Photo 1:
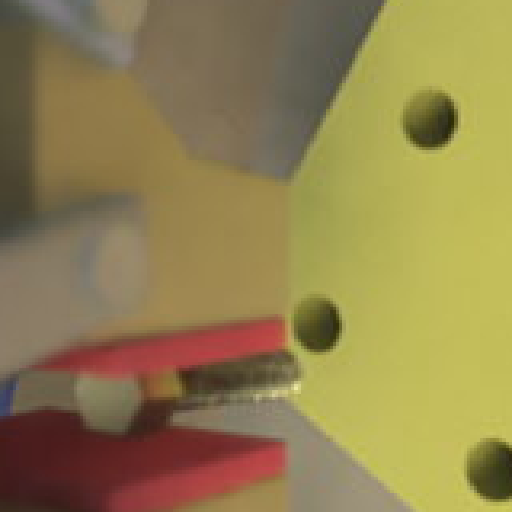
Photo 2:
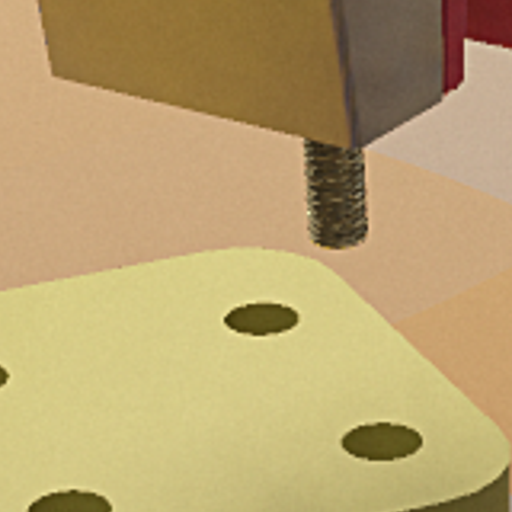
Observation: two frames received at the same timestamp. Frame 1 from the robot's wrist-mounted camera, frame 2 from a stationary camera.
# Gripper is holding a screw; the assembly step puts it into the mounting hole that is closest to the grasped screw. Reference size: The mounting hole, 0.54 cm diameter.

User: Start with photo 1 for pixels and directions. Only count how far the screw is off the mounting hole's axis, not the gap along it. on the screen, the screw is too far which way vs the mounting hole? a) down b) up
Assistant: a

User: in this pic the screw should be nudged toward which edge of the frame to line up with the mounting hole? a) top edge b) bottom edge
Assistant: a

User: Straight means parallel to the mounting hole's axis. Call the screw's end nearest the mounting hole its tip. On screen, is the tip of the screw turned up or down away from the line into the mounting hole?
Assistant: down

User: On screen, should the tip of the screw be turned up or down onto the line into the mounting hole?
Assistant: up

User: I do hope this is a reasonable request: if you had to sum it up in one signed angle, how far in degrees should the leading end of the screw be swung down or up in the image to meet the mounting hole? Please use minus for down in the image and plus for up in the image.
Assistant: +3°

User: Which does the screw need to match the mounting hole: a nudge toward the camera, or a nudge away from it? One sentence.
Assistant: It needs a nudge away from the camera.
